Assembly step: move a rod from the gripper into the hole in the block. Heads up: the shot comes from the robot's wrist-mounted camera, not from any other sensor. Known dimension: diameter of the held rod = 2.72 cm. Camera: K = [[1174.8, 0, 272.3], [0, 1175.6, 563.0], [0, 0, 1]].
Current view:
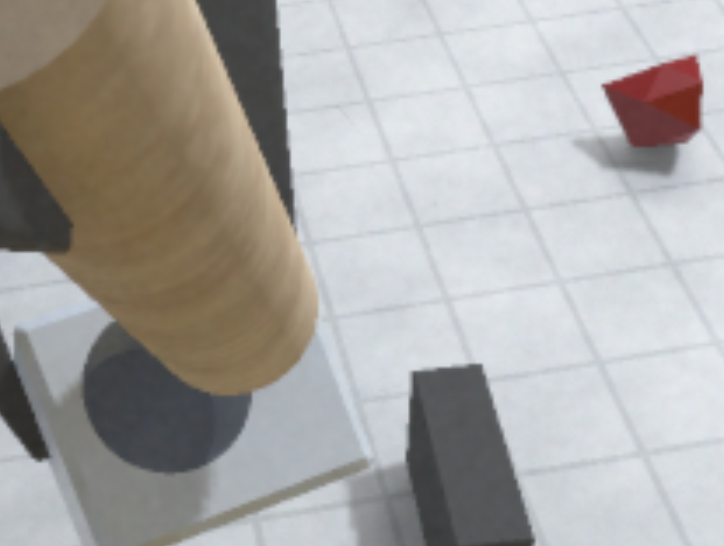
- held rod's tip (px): [232, 309]
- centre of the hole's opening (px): [168, 388]
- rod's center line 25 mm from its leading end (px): [195, 257]
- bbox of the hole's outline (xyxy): [82, 303, 251, 473]
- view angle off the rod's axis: 20°
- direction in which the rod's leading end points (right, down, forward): [0.17, 0.07, 0.98]
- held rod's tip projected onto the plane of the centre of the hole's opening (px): [219, 325]

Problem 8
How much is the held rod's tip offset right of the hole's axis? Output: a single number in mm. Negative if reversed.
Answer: +8.6

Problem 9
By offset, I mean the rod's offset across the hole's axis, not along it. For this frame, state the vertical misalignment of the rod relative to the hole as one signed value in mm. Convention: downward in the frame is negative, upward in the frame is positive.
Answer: +10.8 mm

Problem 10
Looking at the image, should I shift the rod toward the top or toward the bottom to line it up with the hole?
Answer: Shift it toward the bottom of the image.

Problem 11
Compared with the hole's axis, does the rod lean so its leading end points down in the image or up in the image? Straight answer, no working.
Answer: down

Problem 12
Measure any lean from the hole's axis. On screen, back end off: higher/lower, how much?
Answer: Higher, 3°
